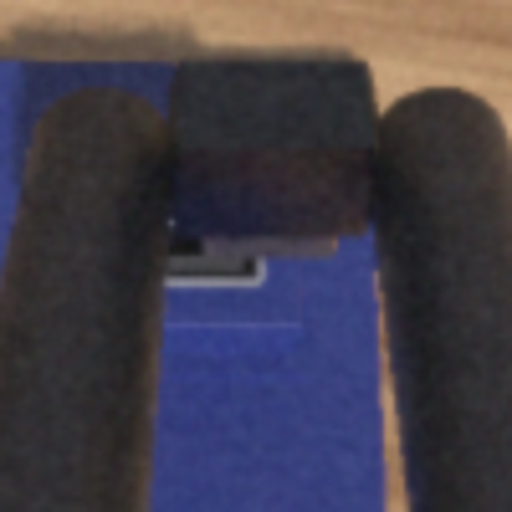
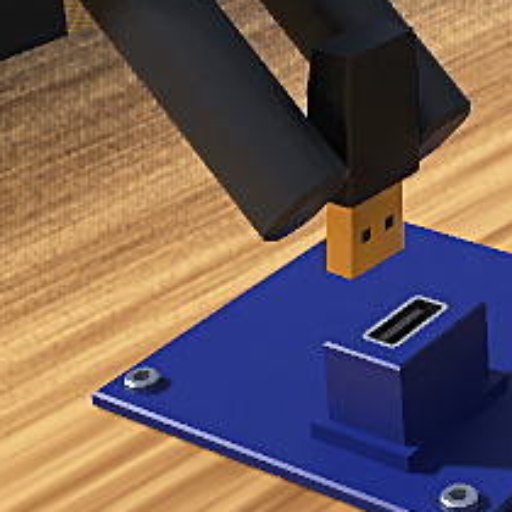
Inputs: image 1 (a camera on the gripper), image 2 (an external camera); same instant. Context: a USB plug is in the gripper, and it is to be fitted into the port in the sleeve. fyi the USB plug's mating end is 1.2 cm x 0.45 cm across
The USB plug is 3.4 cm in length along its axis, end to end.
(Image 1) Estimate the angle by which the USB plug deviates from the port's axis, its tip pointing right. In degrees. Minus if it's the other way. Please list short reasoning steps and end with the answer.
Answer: Tip at x=269, y=233
30 mm back along its center line: x=273, y=120
If it were straight, that would be at x=298, y=128
The difference has a component of 24.9 px left
At about 13.14 px/mm, that's 24.9 / 13.14 = 1.9 mm
Its tail end leans asin(1.9 / 30) = 4° that way, so its tip points right
Answer: 4

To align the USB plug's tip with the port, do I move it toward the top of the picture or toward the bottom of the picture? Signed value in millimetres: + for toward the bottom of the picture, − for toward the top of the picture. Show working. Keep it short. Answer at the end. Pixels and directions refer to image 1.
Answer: Tip at x=269, y=233, port at x=194, y=251
Gap along the axis ≈ 12.8 mm
Pushed straight in, it lands at x=259, y=267
Its miss has a component of 14.7 px toward the bottom of the picture
Scale that way ≈ 10.72 px/mm
Offset = 14.7 / 10.72 = 1.4 mm
Answer: -1.4
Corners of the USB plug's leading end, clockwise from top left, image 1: x=203, y=207, x=334, y=207, x=335, y=258, x=202, y=258
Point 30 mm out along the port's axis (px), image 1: x=207, y=159
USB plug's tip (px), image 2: x=365, y=261
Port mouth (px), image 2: x=405, y=321
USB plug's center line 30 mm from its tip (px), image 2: x=363, y=64
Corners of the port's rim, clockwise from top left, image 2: x=365, y=336, x=417, y=298, x=444, y=306, x=393, y=345
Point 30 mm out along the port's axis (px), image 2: x=393, y=136
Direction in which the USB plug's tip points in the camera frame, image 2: [-0.02, 0.94, 0.34]
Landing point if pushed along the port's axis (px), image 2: x=371, y=338

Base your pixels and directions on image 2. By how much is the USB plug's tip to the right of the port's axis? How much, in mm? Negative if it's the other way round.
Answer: -5.1

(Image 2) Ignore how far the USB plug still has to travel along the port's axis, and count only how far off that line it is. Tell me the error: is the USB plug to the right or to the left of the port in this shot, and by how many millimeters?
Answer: To the left, 5.1 millimeters

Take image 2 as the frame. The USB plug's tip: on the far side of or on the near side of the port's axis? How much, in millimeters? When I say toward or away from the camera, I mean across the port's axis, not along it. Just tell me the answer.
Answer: Near side, 4.0 mm

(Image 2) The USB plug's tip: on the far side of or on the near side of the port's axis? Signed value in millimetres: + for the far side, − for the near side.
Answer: -4.0
